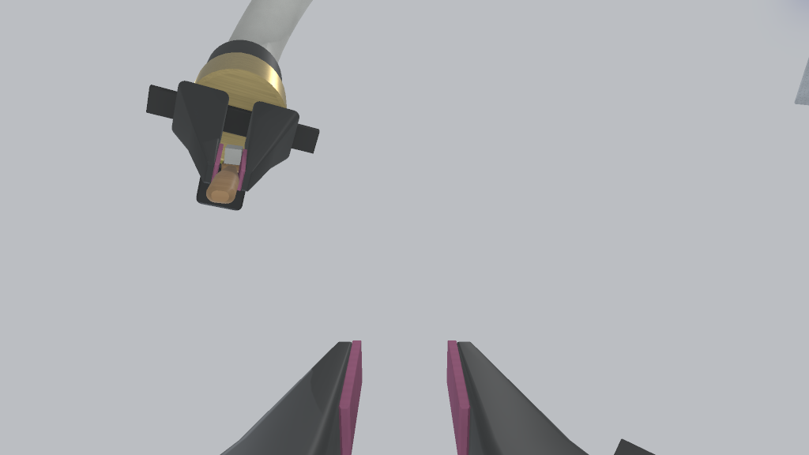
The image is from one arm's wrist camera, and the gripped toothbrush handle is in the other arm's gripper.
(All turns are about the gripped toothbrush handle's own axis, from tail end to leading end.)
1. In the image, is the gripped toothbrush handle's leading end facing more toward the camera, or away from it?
Toward
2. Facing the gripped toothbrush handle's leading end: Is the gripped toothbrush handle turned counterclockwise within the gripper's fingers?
Yes
